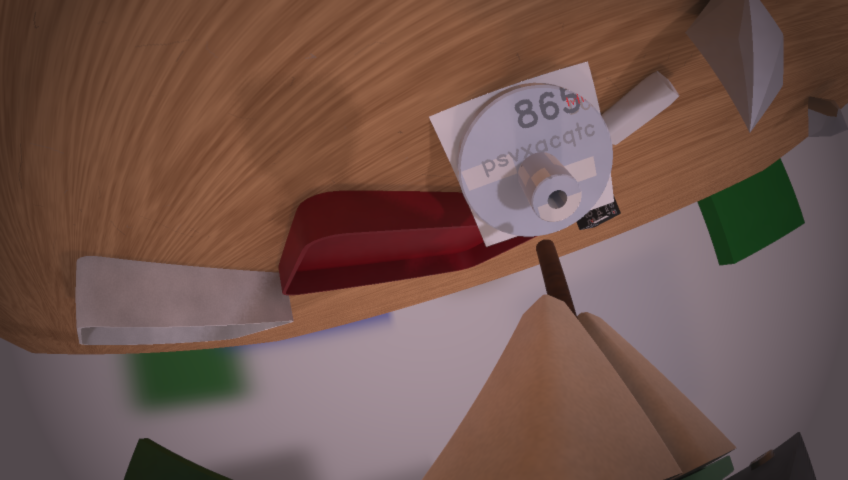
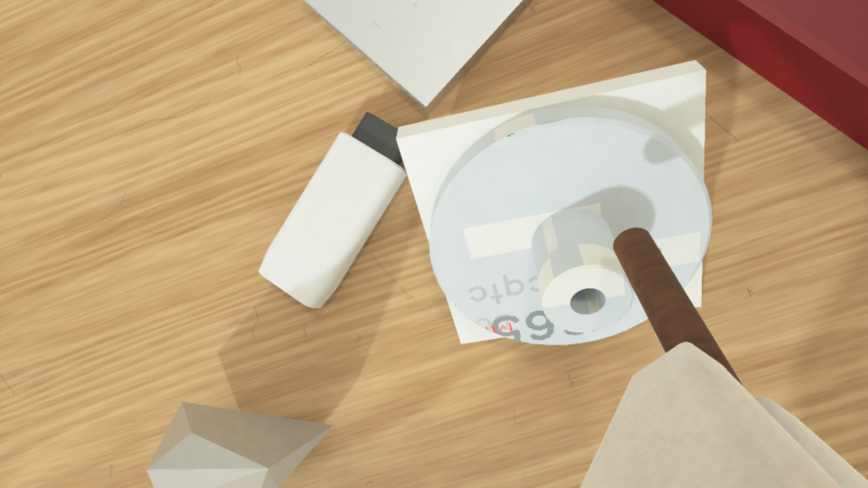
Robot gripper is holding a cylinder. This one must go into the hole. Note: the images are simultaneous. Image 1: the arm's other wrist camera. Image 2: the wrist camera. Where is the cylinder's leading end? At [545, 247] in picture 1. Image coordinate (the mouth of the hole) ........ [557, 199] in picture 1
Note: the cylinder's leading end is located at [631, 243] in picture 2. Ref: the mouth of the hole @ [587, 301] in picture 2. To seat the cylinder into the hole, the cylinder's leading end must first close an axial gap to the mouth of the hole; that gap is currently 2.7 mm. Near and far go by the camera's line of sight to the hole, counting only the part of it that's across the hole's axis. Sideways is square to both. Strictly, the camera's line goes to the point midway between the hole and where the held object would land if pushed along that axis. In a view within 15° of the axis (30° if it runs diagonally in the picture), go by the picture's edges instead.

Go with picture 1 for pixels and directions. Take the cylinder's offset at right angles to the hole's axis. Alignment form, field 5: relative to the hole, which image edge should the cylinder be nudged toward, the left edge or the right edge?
Right edge

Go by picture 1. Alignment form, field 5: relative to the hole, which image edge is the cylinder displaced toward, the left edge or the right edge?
Left edge

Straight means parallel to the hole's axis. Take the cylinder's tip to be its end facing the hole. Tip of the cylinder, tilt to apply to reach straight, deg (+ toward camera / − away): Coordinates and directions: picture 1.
3°

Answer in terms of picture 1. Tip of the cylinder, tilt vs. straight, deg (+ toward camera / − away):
-3°

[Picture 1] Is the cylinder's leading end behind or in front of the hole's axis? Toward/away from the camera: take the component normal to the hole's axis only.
Behind

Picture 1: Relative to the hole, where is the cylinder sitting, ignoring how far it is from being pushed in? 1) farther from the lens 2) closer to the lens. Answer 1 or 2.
1

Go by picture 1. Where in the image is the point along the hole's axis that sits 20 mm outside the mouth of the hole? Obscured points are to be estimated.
[583, 240]

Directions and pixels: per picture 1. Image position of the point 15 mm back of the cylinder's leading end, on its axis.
[554, 280]

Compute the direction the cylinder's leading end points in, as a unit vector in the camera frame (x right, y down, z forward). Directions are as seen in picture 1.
[0.13, -0.57, 0.81]

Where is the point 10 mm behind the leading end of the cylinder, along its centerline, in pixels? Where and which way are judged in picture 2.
[655, 285]

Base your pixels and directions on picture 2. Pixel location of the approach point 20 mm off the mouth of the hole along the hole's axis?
[613, 392]

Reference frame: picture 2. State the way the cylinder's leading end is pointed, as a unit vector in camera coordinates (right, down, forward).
[-0.06, -0.60, 0.80]

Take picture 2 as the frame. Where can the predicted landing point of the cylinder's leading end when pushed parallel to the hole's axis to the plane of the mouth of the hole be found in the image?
[627, 233]

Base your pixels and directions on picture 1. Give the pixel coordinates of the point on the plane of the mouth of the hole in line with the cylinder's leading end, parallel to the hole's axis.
[542, 242]
